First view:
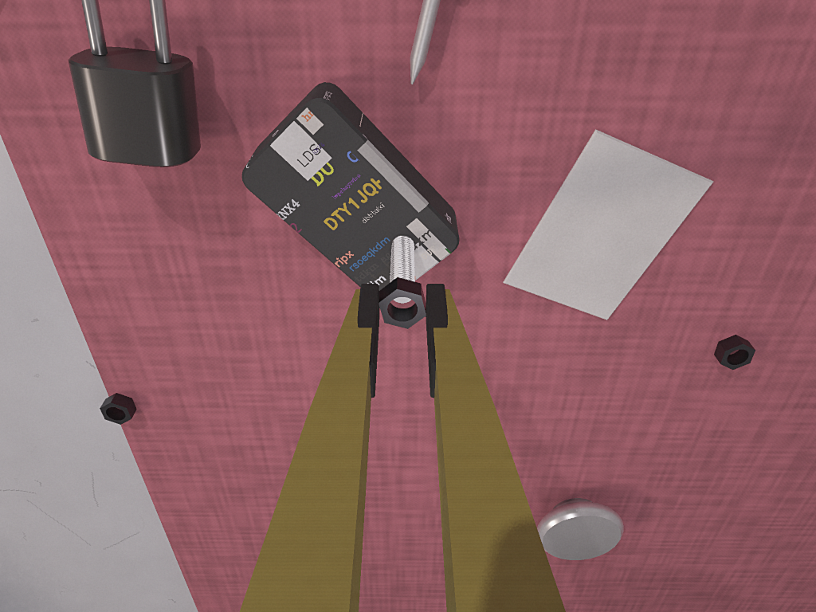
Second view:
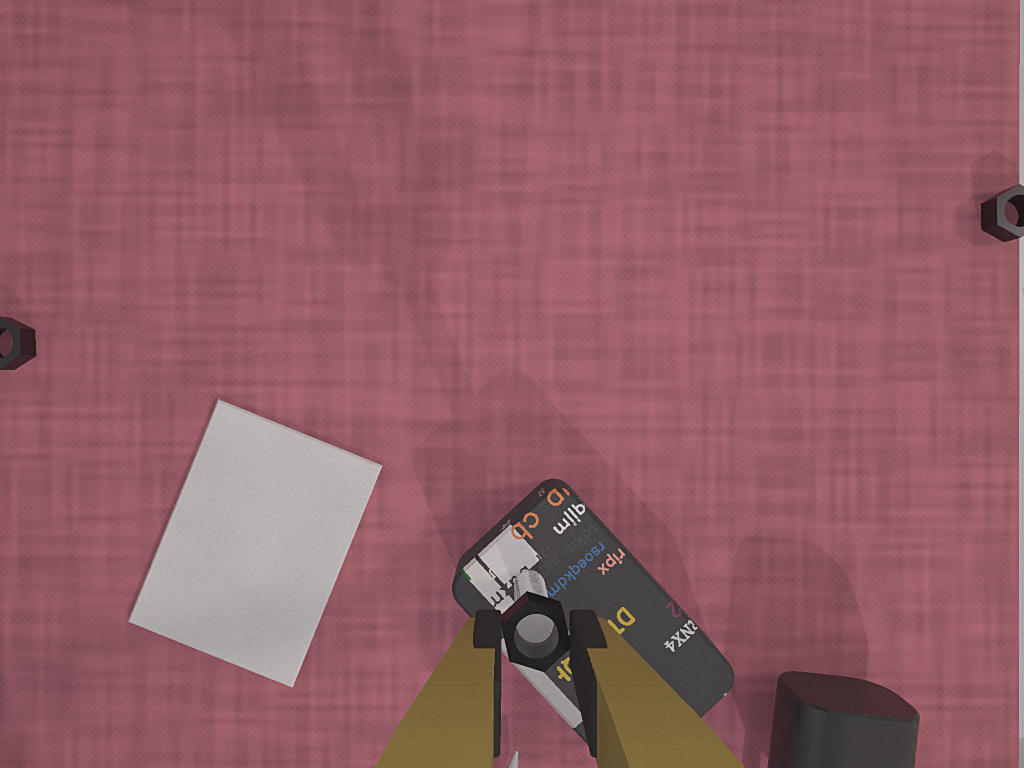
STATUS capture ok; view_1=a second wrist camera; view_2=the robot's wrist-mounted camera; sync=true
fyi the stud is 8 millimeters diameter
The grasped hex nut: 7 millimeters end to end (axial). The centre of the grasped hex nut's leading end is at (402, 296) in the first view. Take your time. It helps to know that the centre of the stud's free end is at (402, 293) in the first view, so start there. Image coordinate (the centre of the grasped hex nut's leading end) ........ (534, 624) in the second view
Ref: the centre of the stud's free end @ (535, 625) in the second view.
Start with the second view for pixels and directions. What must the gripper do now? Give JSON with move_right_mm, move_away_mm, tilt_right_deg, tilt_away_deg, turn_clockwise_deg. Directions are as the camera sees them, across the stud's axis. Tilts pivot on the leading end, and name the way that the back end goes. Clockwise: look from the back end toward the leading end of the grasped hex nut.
{"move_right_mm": 0.1, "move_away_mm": 0.4, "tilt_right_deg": -1, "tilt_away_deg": 0, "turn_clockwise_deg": 0}
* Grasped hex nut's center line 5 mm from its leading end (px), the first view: (402, 306)
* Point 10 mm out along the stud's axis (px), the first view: (402, 312)
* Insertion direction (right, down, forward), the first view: [0.01, -0.58, 0.82]
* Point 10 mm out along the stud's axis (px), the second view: (537, 642)
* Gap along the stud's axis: 1.1 mm
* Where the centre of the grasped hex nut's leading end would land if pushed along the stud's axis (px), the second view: (534, 623)
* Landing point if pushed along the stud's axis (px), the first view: (402, 294)
